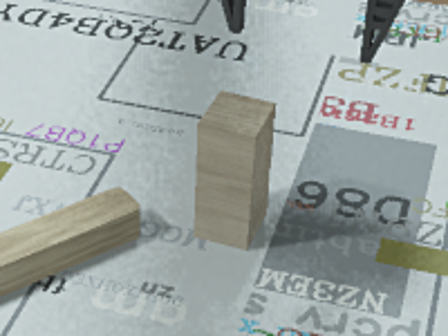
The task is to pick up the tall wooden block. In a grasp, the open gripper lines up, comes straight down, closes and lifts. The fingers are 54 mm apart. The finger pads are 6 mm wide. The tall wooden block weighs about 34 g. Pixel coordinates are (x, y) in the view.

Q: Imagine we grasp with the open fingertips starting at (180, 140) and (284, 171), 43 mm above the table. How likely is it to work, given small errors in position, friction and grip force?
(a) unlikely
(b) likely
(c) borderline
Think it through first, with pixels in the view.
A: Way in: clear.
The fingers overlap it by 24 mm from their tips.
Width at the pads: 28 mm
Once gripped, the pads press on it head-on.
Weight: about 34 g
Center of mass: (233, 171), 1 mm horizontally from the middle of where it's gripped
The pads can hold that.
Answer: b
